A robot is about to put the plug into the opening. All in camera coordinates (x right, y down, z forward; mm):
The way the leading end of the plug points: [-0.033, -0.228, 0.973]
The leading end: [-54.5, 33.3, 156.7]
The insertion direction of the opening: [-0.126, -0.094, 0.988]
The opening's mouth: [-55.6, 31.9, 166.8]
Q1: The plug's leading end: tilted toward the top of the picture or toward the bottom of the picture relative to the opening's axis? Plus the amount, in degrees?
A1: up, 8°
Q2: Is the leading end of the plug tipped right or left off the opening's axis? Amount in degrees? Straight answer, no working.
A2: right, 5°
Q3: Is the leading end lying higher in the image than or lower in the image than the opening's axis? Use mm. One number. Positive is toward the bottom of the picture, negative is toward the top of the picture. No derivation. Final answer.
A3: 0
